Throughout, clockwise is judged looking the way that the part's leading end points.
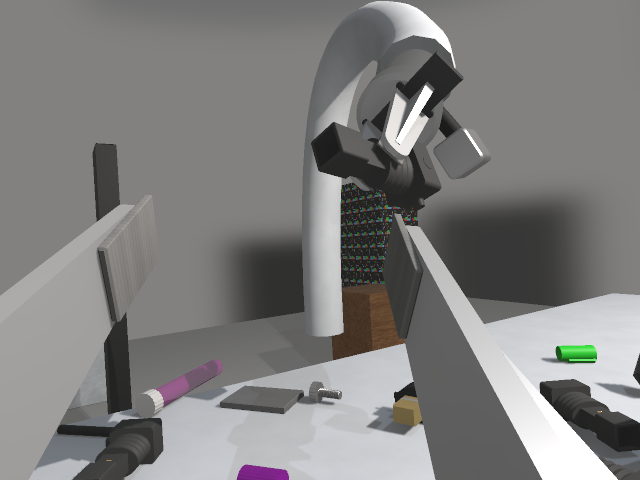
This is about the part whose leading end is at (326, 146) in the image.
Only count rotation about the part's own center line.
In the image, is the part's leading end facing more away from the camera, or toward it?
toward
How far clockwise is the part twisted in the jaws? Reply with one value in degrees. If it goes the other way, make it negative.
-7
